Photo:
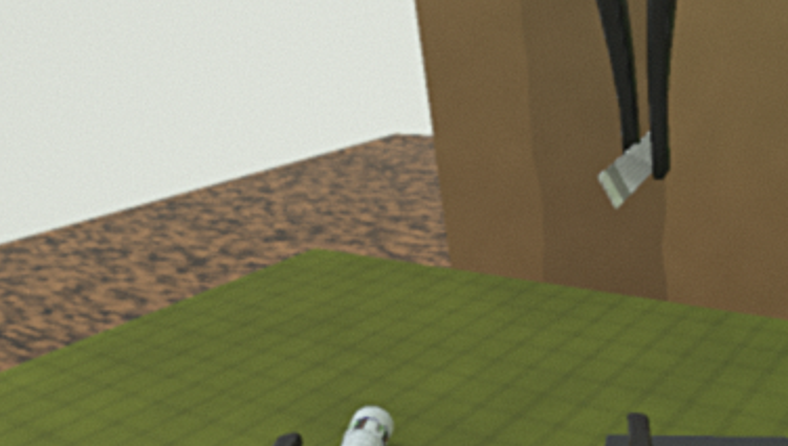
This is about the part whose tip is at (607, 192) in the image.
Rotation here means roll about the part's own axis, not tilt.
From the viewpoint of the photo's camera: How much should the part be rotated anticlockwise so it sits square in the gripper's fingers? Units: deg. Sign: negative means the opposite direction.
-28
